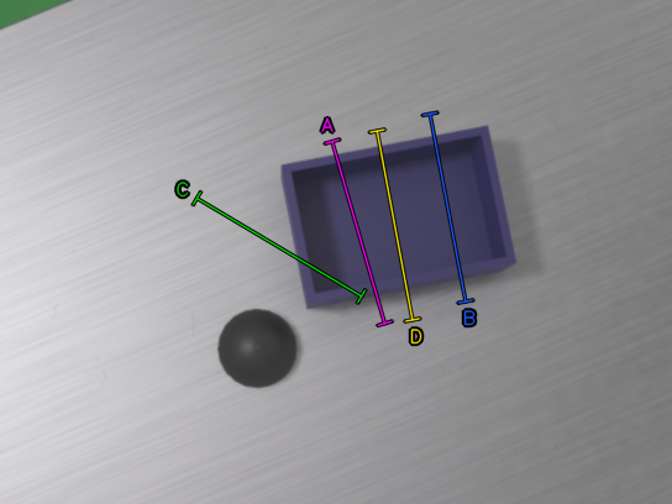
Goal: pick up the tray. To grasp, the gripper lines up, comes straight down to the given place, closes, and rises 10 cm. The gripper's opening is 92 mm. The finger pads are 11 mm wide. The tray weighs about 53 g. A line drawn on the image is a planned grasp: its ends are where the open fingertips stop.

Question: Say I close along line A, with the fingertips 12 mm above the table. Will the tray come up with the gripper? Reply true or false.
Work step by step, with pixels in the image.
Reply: Open fingertips: (332, 141) and (384, 323)
Way in: clear.
The fingers overlap it by 23 mm from their tips.
Width at the pads: 66 mm
Once gripped, the pads press on it head-on.
Weight: about 53 g
Center of mass: (394, 221), 18 mm horizontally from the middle of where it's gripped
The pads can hold that.
Answer: true
